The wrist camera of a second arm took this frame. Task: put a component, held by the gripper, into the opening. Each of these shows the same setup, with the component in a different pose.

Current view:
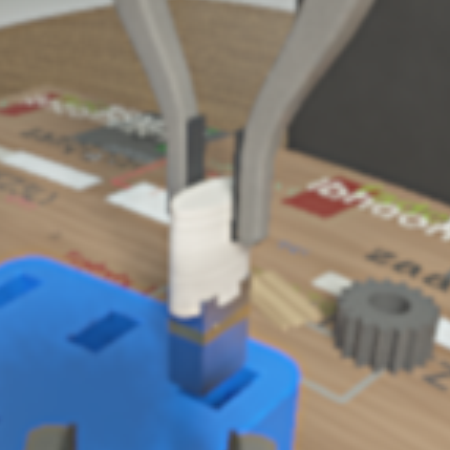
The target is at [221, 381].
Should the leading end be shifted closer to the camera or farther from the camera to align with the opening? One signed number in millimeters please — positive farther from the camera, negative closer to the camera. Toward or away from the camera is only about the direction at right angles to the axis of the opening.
-2

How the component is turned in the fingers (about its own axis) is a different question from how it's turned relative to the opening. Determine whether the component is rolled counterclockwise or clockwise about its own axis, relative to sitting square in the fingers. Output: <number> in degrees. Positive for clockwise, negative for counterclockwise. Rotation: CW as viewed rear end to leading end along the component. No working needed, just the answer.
0

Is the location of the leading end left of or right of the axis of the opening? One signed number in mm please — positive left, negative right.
3

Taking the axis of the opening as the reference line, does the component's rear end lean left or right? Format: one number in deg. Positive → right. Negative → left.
1

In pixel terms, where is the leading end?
[207, 374]

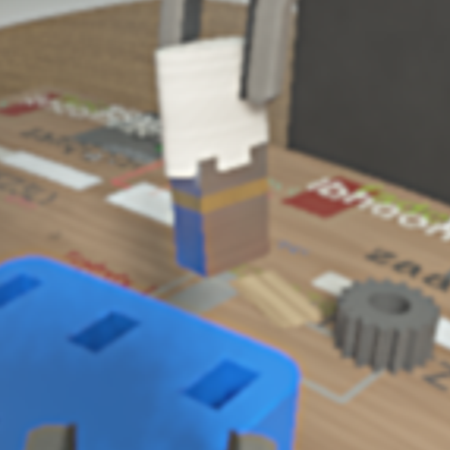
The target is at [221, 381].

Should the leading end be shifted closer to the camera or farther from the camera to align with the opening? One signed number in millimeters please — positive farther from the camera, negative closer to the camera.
0

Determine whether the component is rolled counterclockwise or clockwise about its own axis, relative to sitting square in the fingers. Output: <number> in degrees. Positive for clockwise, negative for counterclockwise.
18

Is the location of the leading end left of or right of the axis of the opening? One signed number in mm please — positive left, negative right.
0

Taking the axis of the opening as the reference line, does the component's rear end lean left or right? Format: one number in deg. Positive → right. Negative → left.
-5

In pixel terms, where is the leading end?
[224, 260]

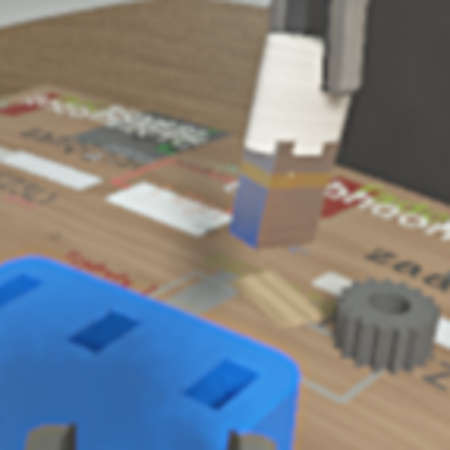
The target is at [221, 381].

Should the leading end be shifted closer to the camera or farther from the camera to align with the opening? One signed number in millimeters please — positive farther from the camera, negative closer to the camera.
-13

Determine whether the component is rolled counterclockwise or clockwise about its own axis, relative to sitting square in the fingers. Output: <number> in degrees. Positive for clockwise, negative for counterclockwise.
0

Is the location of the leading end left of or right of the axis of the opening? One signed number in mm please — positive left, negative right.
-9

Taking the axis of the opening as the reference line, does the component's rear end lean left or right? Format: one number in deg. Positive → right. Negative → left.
8

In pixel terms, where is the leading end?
[271, 238]

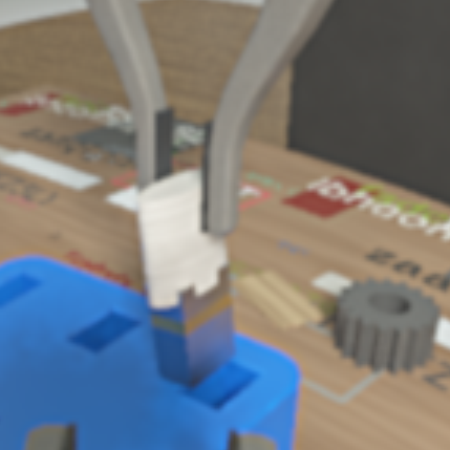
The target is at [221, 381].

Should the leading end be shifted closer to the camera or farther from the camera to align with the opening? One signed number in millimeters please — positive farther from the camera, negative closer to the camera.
-4

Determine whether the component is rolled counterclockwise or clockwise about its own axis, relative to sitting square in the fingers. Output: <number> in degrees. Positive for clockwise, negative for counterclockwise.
0

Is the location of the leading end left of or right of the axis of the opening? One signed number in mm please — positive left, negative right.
5

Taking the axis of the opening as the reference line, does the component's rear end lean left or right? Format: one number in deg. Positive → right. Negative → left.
-5

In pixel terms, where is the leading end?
[198, 367]

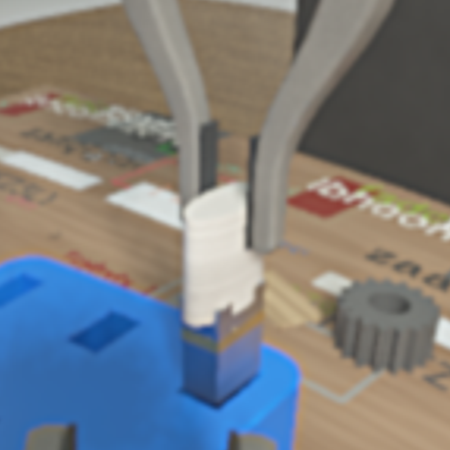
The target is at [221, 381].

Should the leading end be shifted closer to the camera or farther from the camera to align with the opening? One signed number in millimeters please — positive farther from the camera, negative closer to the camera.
0

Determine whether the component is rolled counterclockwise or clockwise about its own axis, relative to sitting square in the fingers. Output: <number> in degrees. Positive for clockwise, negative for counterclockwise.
0

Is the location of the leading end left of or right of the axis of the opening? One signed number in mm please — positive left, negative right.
0

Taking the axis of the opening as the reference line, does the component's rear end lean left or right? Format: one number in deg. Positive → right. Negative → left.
0

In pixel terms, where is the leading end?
[221, 380]

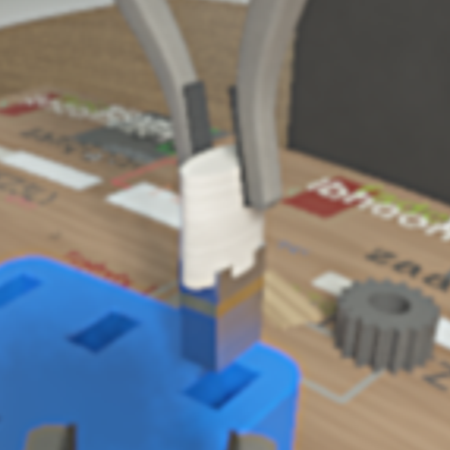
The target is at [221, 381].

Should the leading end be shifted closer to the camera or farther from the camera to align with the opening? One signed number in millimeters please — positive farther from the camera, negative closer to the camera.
0

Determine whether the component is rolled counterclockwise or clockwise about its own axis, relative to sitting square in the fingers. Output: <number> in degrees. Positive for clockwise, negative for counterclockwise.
-11

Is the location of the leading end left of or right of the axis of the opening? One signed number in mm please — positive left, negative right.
0

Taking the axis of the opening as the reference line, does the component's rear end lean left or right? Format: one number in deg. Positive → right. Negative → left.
0

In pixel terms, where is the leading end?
[221, 349]

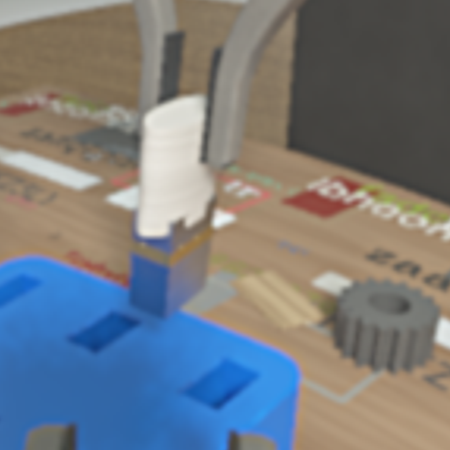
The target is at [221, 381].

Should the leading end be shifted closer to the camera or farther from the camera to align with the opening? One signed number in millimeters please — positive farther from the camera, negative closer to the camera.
-9

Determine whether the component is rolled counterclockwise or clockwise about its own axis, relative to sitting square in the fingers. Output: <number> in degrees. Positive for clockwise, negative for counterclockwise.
-7

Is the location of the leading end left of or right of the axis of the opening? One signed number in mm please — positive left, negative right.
12

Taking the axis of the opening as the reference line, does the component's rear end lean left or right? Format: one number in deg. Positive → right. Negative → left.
5

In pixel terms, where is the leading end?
[167, 296]

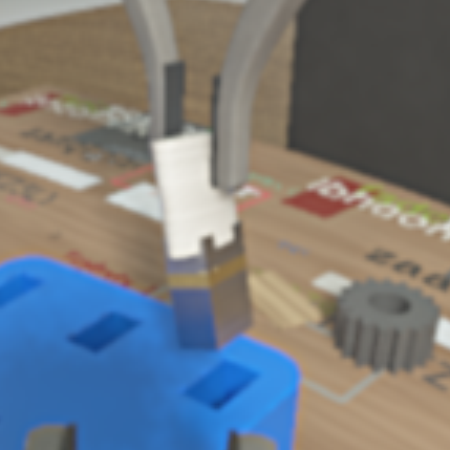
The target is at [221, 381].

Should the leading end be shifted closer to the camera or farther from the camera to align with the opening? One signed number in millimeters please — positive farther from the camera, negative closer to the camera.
-1

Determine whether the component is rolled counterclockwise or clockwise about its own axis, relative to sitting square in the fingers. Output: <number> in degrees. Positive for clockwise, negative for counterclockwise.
-17

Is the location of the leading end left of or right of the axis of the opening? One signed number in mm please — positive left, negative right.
1

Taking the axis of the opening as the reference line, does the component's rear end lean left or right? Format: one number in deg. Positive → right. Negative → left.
-9

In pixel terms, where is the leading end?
[217, 337]
